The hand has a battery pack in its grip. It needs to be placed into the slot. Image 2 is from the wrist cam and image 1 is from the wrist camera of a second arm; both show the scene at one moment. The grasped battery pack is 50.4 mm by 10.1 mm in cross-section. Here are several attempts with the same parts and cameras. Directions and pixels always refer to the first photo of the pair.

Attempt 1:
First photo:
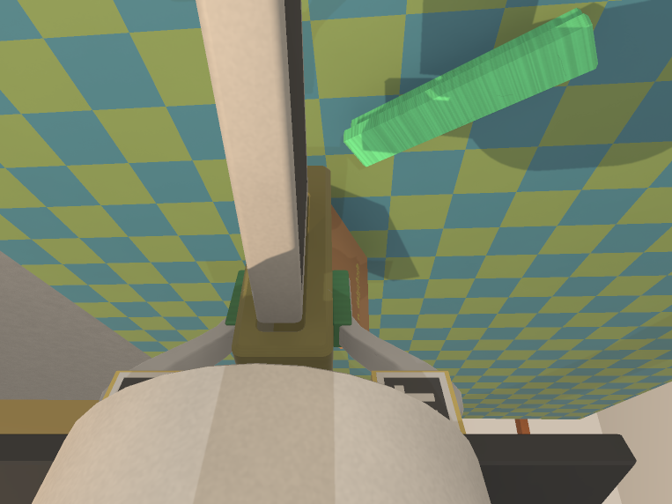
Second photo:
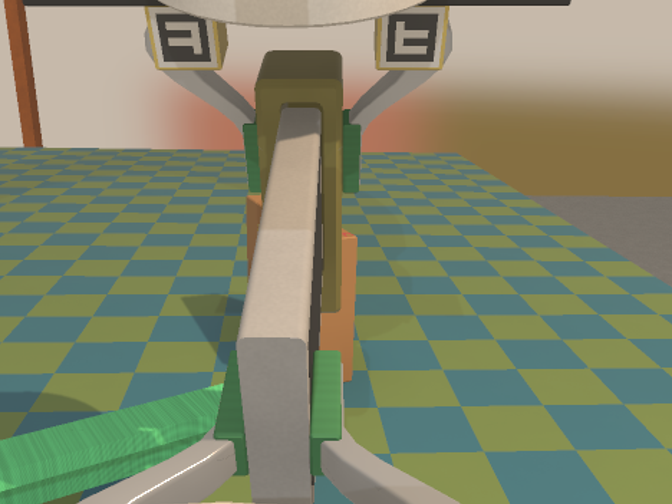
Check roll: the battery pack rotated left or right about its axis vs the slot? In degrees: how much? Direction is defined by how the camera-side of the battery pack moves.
0°
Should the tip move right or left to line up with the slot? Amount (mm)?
0.0 mm
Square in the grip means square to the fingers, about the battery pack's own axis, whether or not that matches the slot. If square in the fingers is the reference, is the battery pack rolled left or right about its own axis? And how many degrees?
0°

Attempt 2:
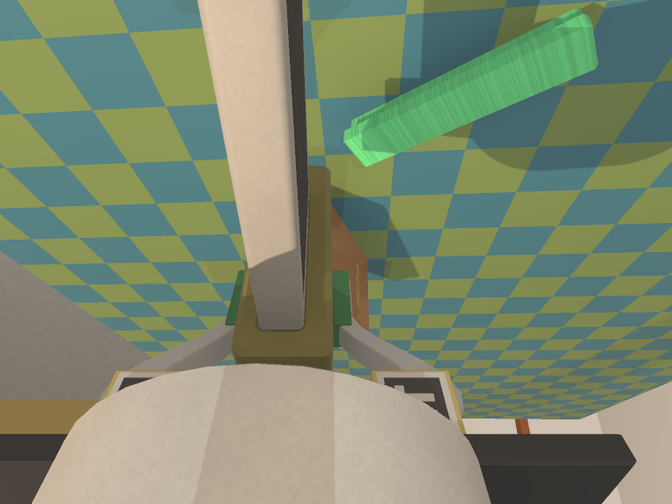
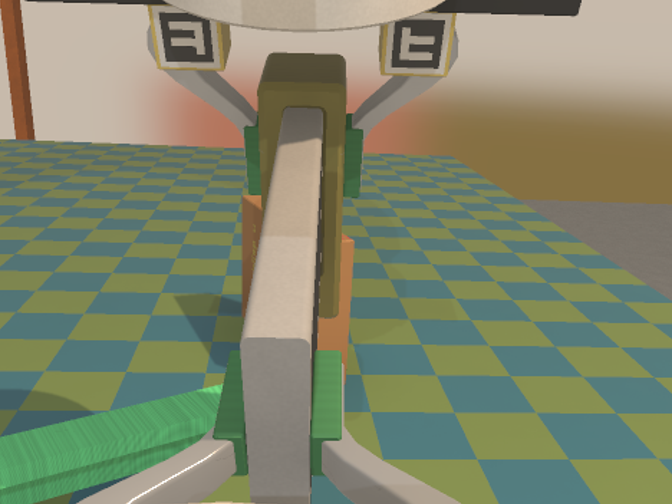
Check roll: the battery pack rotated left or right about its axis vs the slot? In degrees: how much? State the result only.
0°
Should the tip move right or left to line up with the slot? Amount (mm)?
0.3 mm left
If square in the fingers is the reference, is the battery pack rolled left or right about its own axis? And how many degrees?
1° left

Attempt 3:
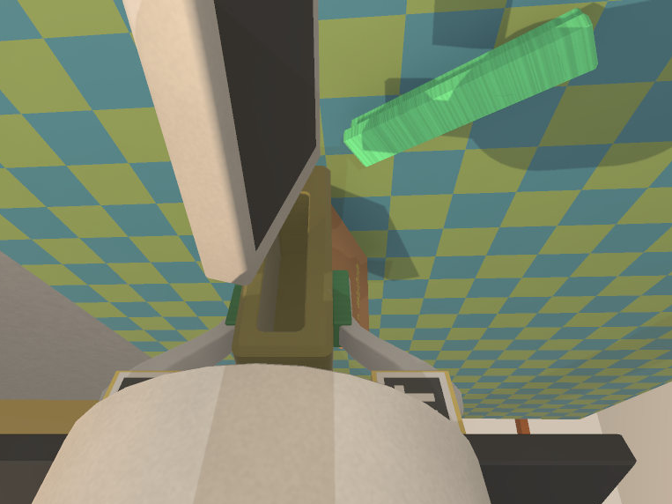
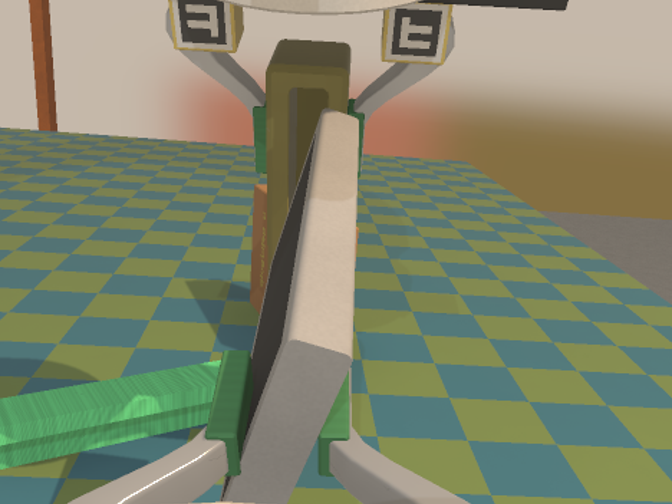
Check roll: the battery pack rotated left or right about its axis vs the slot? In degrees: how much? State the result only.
16° left
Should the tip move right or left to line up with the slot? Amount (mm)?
2.7 mm right
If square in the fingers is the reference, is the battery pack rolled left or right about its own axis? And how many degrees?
19° left
